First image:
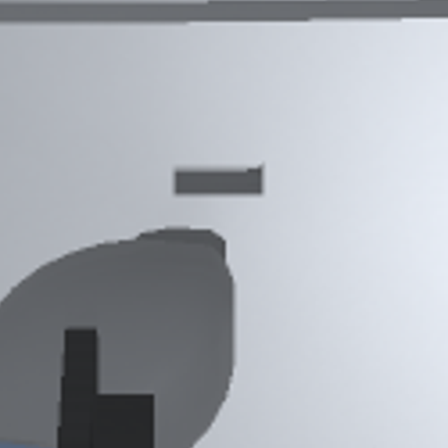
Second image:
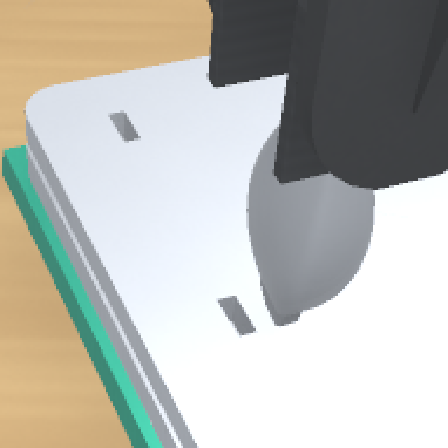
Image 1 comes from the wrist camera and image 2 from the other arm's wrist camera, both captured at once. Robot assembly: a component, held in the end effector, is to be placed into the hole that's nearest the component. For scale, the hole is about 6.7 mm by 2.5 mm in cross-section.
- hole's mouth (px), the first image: (218, 180)
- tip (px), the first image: (193, 235)
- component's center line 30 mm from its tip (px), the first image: (78, 401)
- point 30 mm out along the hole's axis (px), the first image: (236, 374)
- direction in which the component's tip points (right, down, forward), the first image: [0.23, -0.11, 0.97]
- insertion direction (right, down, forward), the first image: [-0.03, -0.19, 0.98]
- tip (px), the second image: (274, 314)
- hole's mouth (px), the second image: (236, 315)
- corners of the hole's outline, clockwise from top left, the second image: (216, 299), (235, 295), (257, 331), (238, 336)
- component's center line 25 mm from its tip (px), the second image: (310, 206)
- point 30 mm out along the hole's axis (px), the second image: (261, 124)
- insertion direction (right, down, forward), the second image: [-0.08, 0.67, 0.74]
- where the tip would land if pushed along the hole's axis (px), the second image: (274, 317)
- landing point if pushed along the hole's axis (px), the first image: (193, 232)
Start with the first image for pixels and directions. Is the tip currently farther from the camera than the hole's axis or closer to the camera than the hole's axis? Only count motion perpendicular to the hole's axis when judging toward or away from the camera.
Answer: farther
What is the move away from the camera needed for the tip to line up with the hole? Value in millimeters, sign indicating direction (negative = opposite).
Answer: -4.2
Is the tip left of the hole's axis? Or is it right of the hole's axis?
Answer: left
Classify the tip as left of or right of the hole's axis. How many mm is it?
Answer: left, 2.2 mm
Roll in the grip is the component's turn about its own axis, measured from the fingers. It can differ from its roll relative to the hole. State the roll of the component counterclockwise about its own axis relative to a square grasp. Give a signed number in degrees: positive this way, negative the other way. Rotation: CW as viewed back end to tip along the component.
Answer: -1
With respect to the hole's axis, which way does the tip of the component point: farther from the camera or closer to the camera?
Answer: farther
